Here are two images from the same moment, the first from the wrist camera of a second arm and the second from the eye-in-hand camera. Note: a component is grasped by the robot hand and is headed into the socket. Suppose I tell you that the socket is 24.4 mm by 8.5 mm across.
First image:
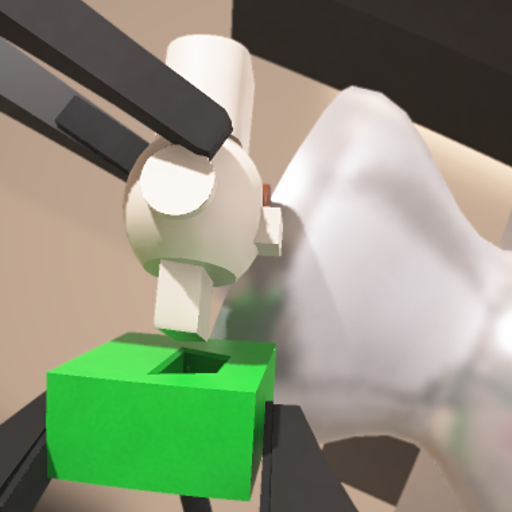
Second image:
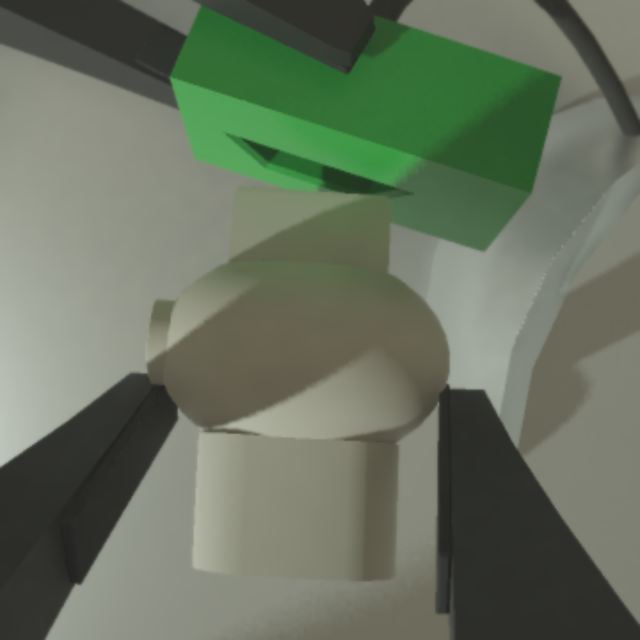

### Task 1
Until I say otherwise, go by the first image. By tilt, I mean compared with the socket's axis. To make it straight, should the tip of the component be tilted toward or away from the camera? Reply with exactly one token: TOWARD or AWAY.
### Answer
AWAY
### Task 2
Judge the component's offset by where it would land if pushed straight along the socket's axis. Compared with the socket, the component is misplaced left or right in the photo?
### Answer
Left
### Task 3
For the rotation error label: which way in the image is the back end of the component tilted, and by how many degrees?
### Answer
Right, 2.3°
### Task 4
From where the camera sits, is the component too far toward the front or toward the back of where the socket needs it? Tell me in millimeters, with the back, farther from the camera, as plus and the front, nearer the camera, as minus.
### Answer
+1.1 mm
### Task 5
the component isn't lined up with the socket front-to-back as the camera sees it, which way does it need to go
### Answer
forward, toward the camera
